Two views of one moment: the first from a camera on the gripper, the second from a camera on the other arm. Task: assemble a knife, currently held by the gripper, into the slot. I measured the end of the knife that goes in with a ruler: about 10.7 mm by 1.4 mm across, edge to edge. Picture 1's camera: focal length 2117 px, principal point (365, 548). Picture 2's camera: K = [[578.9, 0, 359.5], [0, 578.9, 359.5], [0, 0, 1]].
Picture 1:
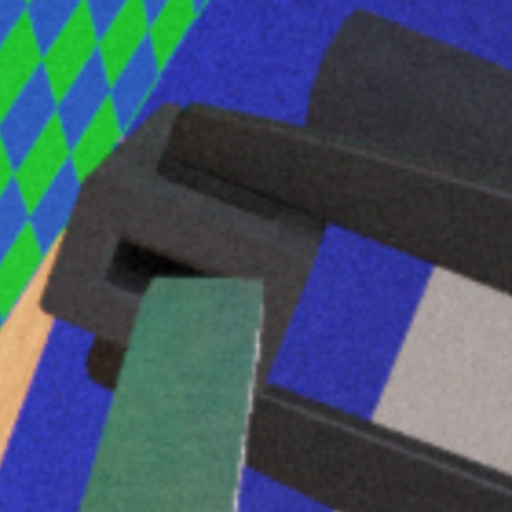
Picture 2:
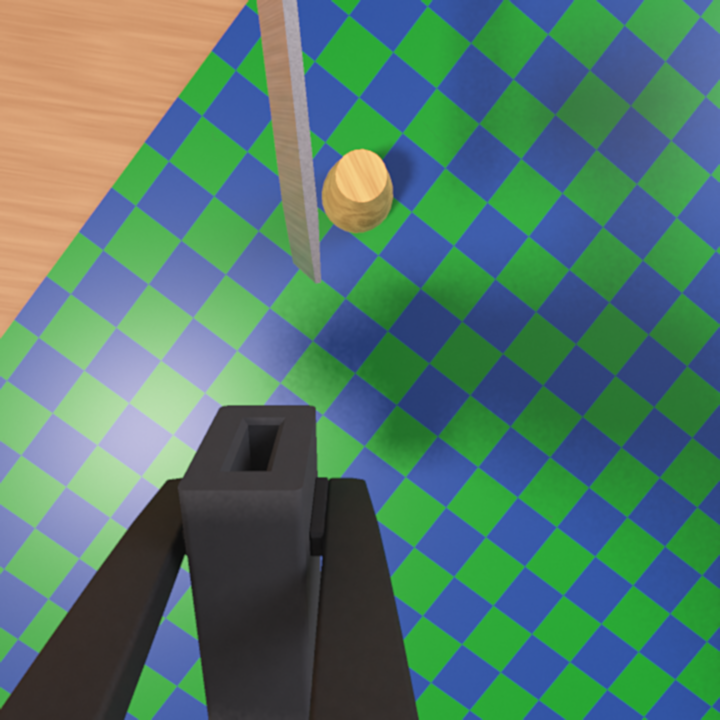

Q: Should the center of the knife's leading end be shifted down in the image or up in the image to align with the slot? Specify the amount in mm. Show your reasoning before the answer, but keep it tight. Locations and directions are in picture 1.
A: Leading end at (208, 282), slot at (173, 287)
Gap along the axis ≈ 26.4 mm
Pushed straight in, it lands at (240, 226)
Its miss has a component of 61.2 px up in the image
Scale that way ≈ 9.42 px/mm
Offset = 61.2 / 9.42 = 6.5 mm
Answer: down, 6.5 mm
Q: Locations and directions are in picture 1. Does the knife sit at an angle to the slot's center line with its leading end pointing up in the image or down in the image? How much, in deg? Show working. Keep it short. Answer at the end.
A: Leading end at (208, 282)
30 mm back along its center line: (182, 400)
If it were straight, that would be at (160, 364)
The difference has a component of 35.6 px down in the image
At about 12.18 px/mm, that's 35.6 / 12.18 = 2.9 mm
Its back end leans asin(2.9 / 30) = 6° that way, so its leading end points up in the image
Answer: up, 6°
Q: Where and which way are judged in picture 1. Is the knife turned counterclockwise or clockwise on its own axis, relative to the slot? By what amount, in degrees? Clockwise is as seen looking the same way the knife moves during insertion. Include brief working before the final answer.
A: Across its leading end, its midline runs from (154, 281) to (262, 282)
Matched to the slot, that would run from (157, 262) to (259, 301)
So it's rolled about 21° counterclockwise
Answer: counterclockwise, 21°
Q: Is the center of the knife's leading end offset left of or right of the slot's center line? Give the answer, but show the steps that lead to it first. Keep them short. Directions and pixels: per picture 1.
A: Leading end at (208, 282), slot at (173, 287)
Gap along the axis ≈ 26.4 mm
Pushed straight in, it lands at (240, 226)
Its miss has a component of 68.1 px right
Scale that way ≈ 9.48 px/mm
Offset = 68.1 / 9.48 = 7.2 mm
Answer: right
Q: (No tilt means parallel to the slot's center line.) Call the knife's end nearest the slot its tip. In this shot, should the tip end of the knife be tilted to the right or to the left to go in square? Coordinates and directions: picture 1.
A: It should be tilted to the right.
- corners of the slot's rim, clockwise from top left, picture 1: (118, 238), (246, 291), (228, 335), (101, 282)
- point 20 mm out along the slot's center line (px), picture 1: (144, 332)
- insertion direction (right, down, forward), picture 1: [0.06, -0.34, 0.94]
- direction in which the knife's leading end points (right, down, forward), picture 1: [0.00, -0.43, 0.90]
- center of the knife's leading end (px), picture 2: (306, 272)
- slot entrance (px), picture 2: (255, 441)
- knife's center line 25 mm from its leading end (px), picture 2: (280, 46)
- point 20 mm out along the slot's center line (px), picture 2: (246, 311)
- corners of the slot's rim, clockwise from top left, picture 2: (247, 419), (279, 419), (265, 467), (228, 467)
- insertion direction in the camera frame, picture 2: [0.00, 0.94, 0.35]
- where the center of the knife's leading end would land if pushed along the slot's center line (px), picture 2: (312, 456)
